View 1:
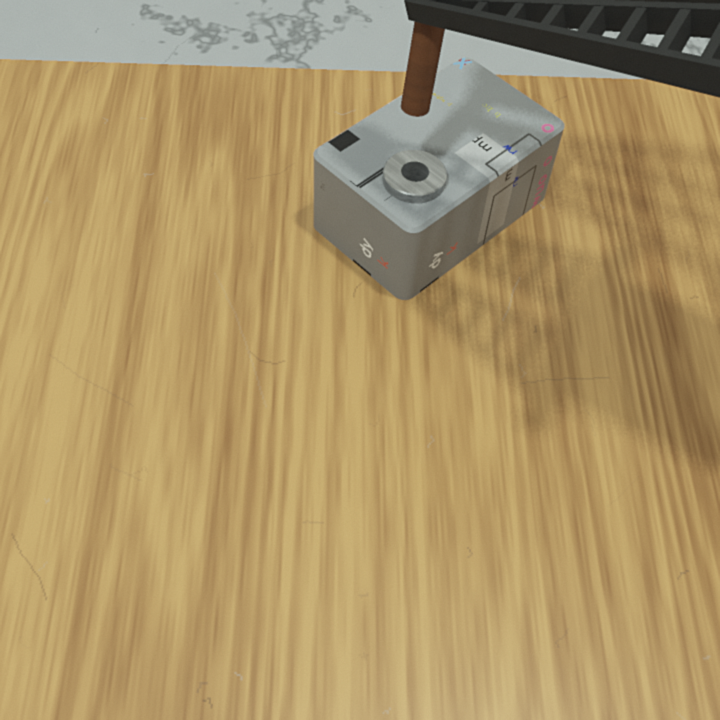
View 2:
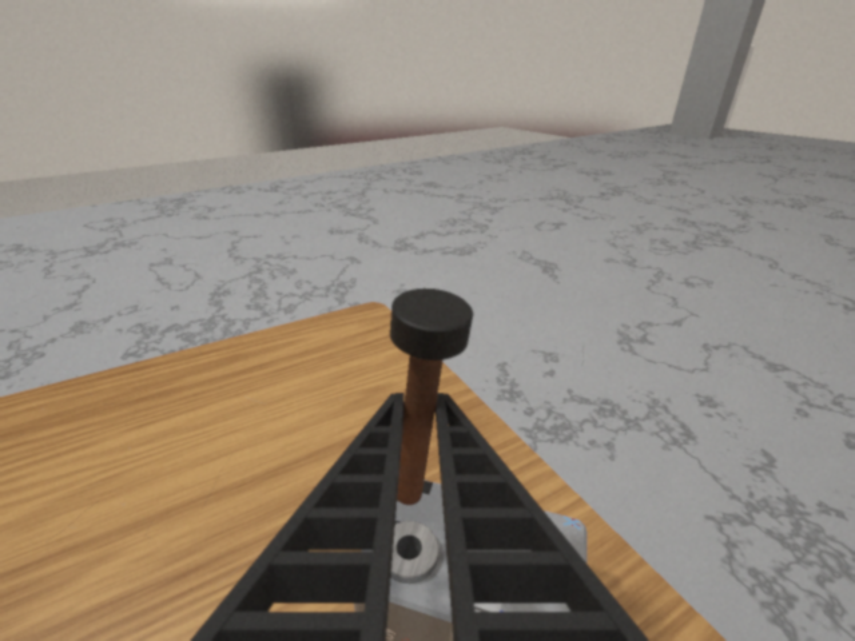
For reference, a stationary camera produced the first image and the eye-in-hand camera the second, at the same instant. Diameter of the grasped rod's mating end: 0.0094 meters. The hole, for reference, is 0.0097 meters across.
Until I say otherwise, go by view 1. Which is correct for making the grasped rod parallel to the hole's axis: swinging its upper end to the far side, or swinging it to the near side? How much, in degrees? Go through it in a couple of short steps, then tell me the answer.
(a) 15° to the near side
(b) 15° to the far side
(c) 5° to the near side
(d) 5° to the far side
If it were straight, the grasped rod would be seen about 49° from end-on
It's seen about 54° from end-on
Its upper end leans 54 - 49 = 5° to the far side, so its tip points to the near side
=> c
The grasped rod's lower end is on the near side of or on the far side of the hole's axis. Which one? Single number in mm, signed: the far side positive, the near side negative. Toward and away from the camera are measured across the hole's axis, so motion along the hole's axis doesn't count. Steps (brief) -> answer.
View 1: tip at (415, 107), hole at (415, 171)
View 2: tip at (408, 493), hole at (409, 547)
Let g be the gap along the axis, d the offset away from view 1's camera, and s the offset to the right in view 1
s ≈ -2.5 mm
In view 1 it looks 20.0 mm out along the axis: 0.71 g + 0.7 d = 20.0
In view 2 it looks 0.1 mm across the axis (right is positive): 0.94 d + 0.35 s = 0.1
Solving: g = 27.1 mm, d = 1.0 mm
=> 1.0
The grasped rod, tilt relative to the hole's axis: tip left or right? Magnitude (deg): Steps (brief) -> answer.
Tip at (415, 107)
20 mm back along its center line: (424, 53)
If it were straight, that would be at (420, 56)
The difference has a component of 3.4 px right
At about 3.29 px/mm, that's 3.4 / 3.29 = 1.0 mm
Its upper end leans asin(1.0 / 20) = 3° that way, so its tip points left
=> 3° left
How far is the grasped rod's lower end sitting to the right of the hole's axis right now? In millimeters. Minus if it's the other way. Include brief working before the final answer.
Tip at (415, 107), hole at (415, 171)
Gap along the axis ≈ 27.0 mm
Pushed straight in, it lands at (408, 168)
Its miss has a component of 7.3 px left
Scale that way ≈ 2.92 px/mm
Offset = 7.3 / 2.92 = 2.5 mm
=> -2.5
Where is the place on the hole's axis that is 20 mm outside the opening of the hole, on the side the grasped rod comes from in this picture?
(420, 127)
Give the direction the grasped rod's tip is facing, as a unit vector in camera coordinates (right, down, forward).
[-0.10, 0.62, 0.78]
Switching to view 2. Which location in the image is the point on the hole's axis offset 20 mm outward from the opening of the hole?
(408, 513)
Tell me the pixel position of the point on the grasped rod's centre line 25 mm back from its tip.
(415, 442)
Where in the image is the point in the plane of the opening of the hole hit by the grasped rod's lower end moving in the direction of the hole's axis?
(409, 540)
